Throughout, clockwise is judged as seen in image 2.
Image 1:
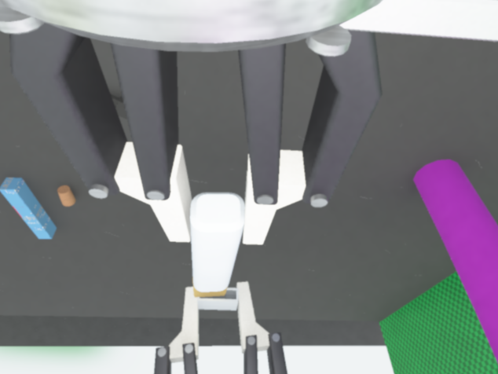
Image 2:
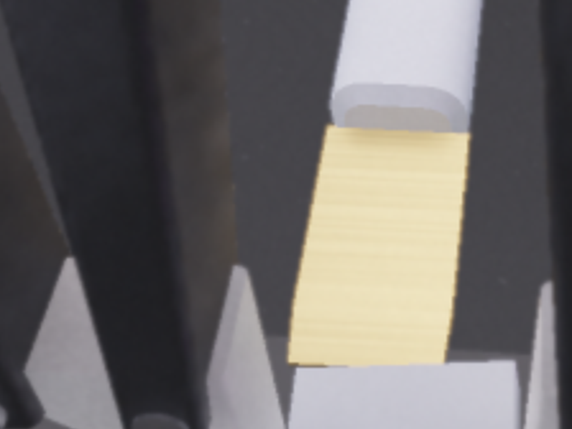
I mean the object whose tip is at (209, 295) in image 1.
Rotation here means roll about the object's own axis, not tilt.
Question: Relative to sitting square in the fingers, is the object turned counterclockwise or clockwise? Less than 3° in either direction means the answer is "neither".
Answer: clockwise
